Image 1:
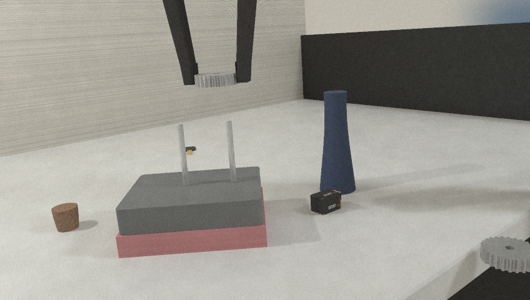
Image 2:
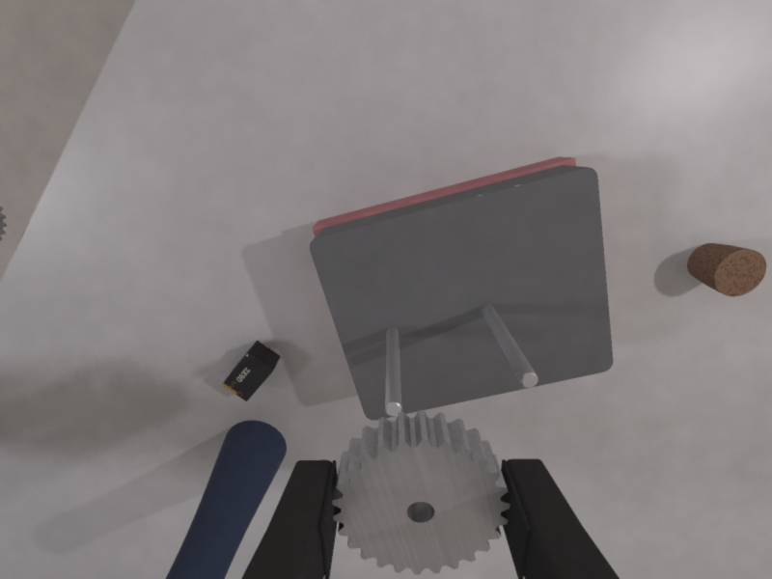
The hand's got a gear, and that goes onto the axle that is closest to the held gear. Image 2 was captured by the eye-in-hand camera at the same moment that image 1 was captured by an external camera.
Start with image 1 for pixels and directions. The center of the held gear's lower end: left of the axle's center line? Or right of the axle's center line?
left
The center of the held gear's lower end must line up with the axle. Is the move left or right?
right
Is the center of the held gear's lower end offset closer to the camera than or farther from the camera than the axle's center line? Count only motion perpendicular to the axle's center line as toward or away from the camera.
closer
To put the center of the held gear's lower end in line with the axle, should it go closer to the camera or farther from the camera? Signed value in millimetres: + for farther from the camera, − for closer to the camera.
3
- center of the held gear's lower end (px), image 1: (217, 84)
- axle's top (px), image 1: (228, 120)
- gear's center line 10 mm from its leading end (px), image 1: (216, 73)
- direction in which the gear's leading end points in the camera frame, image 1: [0.07, 0.97, 0.24]
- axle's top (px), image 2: (393, 409)
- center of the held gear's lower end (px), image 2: (417, 477)
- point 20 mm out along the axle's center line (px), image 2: (393, 452)
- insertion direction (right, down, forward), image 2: [0.01, -0.33, 0.94]
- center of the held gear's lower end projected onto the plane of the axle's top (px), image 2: (411, 396)
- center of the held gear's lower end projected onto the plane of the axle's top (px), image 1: (220, 121)
